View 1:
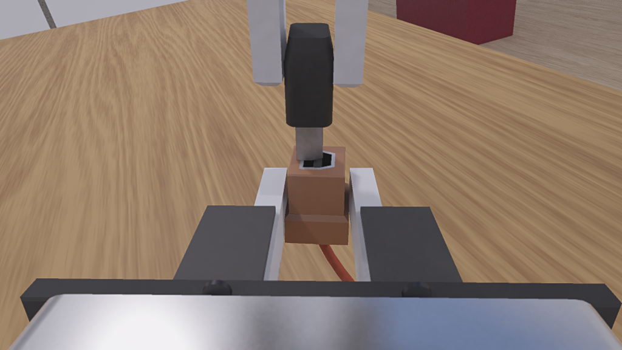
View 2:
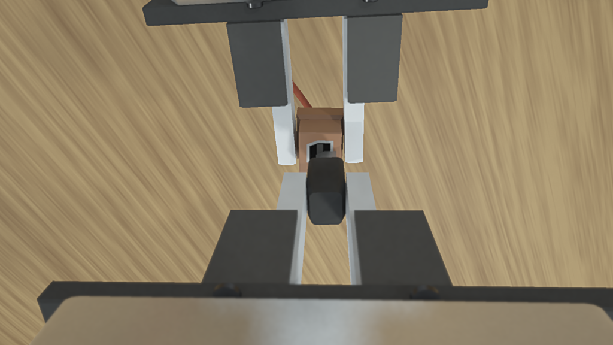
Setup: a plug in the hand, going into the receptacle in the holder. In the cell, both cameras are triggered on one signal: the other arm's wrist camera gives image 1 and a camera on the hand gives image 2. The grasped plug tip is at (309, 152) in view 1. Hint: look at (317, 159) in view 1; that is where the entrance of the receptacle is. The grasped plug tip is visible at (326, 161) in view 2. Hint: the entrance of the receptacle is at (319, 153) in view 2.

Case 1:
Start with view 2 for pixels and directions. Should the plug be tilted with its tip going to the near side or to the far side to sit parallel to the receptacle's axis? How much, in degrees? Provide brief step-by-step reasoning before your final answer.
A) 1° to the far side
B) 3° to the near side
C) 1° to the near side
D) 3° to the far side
Tip at (326, 161)
30 mm back along its center line: (326, 201)
If it were straight, that would be at (327, 205)
The difference has a component of 3.9 px to the near side
At about 2.83 px/mm, that's 3.9 / 2.83 = 1.4 mm
Its back end leans asin(1.4 / 30) = 3° that way, so its tip points to the far side
=> B
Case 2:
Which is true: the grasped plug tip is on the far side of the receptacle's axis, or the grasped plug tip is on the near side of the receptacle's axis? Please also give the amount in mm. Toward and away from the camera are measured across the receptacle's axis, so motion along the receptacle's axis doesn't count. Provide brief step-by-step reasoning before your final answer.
View 2: tip at (326, 161), receptacle at (319, 153)
View 1: tip at (309, 152), receptacle at (317, 159)
Let g be the gap along the axis, d the offset away from view 2's camera, and s the offset to the right in view 2
s ≈ 2.3 mm
In view 2 it looks 2.8 mm out along the axis: 0.43 g + 0.9 d - 0.02 s = 2.8
In view 1 it looks 1.9 mm out along the axis: 0.85 g + 0.52 d + 0.02 s = 1.9
Solving: g = 0.3 mm, d = 3.0 mm
=> Far side, 3.0 mm
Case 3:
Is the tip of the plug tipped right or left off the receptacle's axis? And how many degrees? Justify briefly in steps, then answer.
Tip at (326, 161)
30 mm back along its center line: (326, 201)
If it were straight, that would be at (327, 205)
The difference has a component of 1.4 px left
At about 3.33 px/mm, that's 1.4 / 3.33 = 0.4 mm
Its back end leans asin(0.4 / 30) = 1° that way, so its tip points right
=> Right, 1°
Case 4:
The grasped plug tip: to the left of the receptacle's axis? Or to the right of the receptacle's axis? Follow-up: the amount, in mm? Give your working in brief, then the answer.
Tip at (326, 161), receptacle at (319, 153)
Gap along the axis ≈ 0.3 mm
Pushed straight in, it lands at (326, 160)
Its miss has a component of 6.5 px right
Scale that way ≈ 2.76 px/mm
Offset = 6.5 / 2.76 = 2.4 mm
=> Right, 2.4 mm
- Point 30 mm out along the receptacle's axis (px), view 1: (316, 52)
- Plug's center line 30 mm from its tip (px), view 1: (309, 49)
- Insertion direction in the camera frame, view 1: [0.02, 0.83, 0.55]
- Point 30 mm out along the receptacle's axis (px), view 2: (319, 196)
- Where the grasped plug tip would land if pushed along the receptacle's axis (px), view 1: (309, 153)
